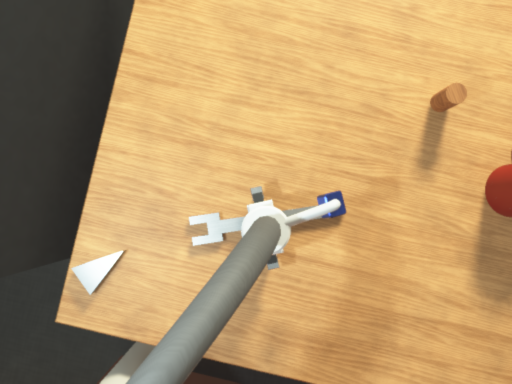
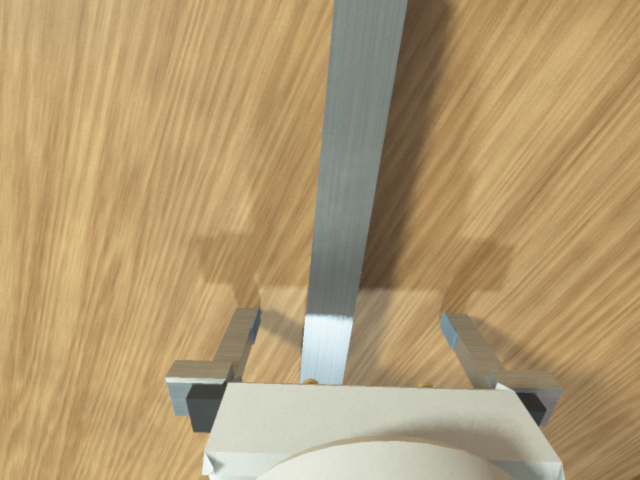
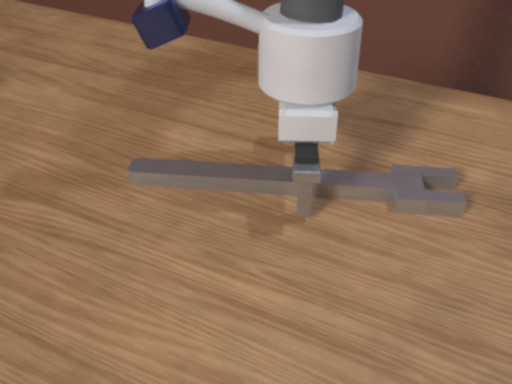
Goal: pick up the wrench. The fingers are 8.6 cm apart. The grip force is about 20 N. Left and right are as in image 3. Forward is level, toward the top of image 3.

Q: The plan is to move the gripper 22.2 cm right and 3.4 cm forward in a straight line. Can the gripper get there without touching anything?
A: No
